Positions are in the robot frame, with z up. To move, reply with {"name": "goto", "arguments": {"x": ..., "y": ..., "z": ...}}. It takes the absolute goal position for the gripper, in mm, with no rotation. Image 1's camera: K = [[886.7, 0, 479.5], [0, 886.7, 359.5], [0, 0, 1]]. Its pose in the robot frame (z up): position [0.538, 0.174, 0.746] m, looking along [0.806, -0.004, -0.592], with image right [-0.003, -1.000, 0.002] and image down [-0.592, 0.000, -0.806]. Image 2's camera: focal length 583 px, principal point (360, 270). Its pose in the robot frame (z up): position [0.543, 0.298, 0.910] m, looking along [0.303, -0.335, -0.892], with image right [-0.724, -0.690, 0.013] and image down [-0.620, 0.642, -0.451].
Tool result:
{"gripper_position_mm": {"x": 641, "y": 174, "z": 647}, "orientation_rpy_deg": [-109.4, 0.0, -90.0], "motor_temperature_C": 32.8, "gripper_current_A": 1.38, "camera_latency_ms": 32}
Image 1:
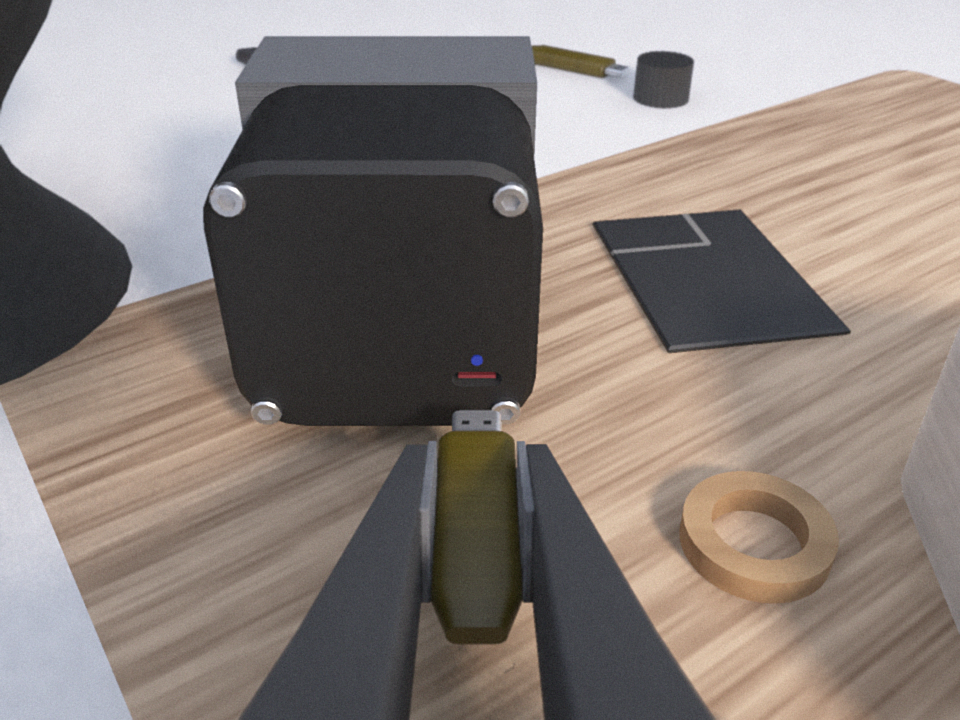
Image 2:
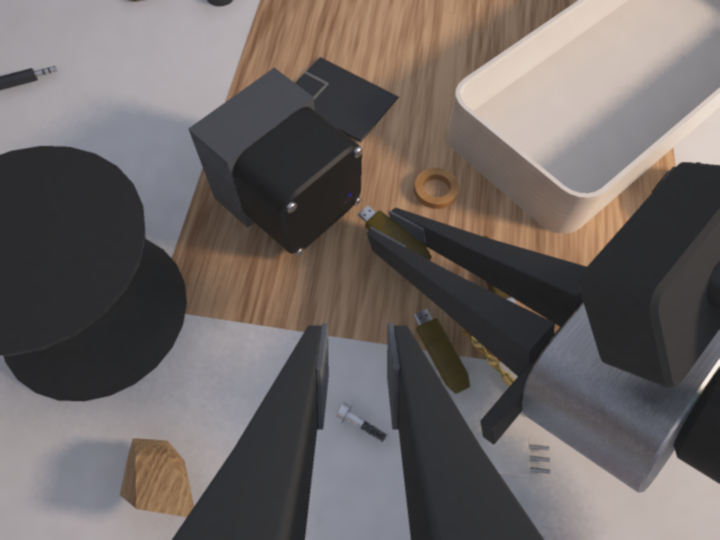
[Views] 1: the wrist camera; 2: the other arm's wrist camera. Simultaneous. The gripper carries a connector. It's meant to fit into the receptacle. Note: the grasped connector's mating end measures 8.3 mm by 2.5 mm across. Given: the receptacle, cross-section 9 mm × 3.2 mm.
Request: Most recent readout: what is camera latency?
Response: 32 ms
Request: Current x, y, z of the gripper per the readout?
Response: {"x": 641, "y": 174, "z": 647}
